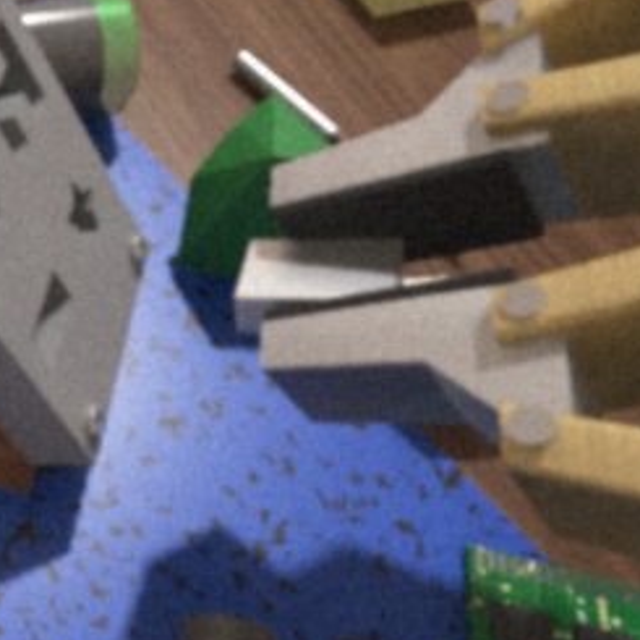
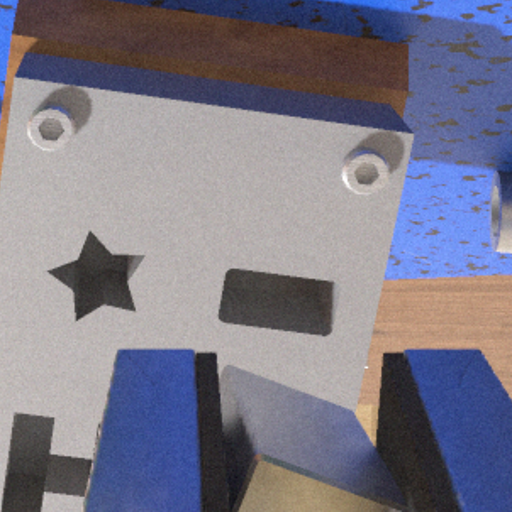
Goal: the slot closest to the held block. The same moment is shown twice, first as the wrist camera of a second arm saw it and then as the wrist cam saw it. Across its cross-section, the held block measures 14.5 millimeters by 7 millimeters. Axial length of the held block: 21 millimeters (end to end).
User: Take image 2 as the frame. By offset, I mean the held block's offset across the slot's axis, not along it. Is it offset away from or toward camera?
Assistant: Toward

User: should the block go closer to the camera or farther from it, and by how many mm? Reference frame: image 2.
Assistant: farther from the camera, 3.7 mm

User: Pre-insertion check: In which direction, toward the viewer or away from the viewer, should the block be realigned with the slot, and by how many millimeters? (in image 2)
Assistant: Away from the viewer, 3.7 mm

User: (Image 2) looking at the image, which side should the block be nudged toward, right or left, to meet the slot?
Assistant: right

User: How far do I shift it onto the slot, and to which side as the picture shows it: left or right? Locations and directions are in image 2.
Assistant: 3.4 mm to the right

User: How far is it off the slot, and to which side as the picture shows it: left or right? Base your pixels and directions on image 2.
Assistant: 3.4 mm to the left

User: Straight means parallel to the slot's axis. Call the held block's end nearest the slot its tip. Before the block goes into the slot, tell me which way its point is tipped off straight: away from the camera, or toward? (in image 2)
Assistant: Away

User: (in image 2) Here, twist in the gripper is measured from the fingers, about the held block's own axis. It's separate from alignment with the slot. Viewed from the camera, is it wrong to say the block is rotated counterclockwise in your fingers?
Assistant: Yes

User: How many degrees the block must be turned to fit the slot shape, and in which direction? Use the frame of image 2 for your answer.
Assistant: 13° counterclockwise

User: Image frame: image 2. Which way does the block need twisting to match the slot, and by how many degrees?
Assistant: Counterclockwise, 13°

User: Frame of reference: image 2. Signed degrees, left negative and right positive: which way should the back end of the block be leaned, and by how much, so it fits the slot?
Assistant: -5°
